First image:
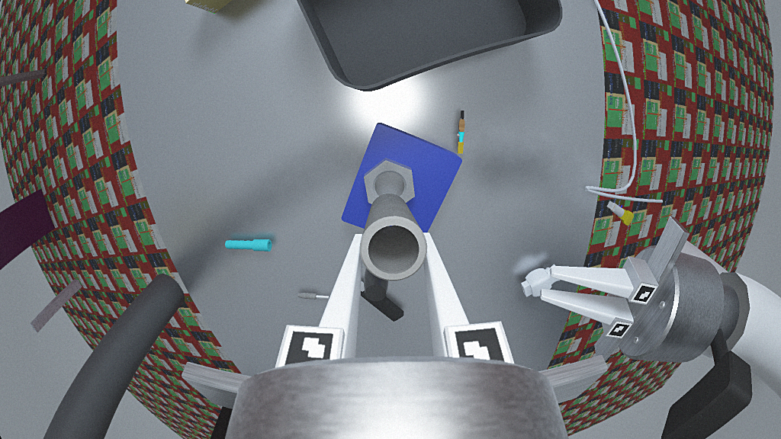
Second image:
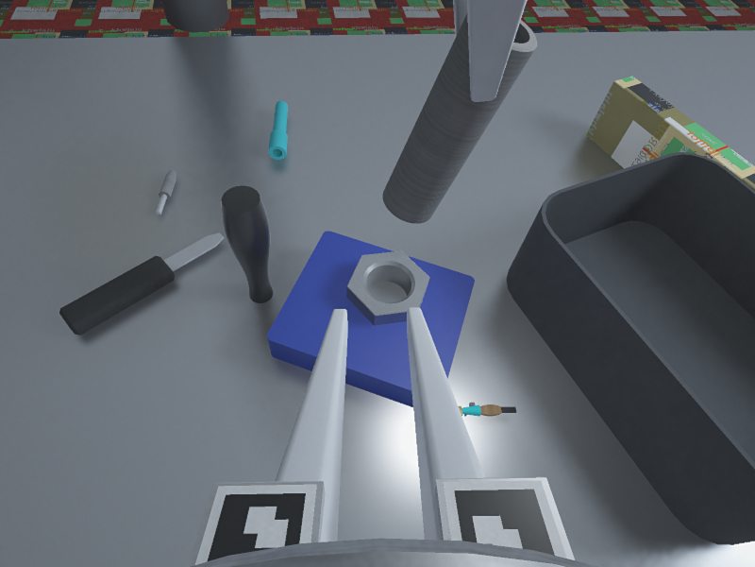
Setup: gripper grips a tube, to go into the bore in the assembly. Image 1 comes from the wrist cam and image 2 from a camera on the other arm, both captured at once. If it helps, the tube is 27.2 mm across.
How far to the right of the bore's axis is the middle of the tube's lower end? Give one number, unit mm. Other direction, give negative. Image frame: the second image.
2.6
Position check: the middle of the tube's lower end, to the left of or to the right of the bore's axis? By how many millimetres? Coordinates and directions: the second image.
right, 2.6 mm
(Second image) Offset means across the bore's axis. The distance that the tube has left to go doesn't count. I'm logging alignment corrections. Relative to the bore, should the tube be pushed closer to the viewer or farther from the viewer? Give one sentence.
It should be pushed closer to the viewer.
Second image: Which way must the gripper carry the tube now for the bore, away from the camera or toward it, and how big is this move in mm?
Toward the camera, 1.6 mm.
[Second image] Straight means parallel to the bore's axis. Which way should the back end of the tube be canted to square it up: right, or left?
It should be canted left.
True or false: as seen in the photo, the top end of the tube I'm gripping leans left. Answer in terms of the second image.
False
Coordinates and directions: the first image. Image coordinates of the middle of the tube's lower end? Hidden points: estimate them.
(389,212)
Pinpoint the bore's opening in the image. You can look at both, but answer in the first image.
(389,187)
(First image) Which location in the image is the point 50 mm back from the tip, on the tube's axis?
(390,227)
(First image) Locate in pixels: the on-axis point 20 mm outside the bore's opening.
(389,194)
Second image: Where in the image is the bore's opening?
(389,281)
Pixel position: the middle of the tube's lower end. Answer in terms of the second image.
(408,202)
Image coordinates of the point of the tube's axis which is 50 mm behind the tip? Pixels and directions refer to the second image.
(452,121)
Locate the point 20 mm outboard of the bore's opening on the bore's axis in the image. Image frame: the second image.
(392,261)
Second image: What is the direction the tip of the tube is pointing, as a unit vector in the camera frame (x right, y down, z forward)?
[-0.32, 0.54, 0.78]
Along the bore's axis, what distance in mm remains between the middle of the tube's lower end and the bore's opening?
67.0 mm
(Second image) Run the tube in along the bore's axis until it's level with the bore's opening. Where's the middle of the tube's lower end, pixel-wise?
(393,280)
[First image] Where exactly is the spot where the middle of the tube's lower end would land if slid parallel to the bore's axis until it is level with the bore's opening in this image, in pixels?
(388,184)
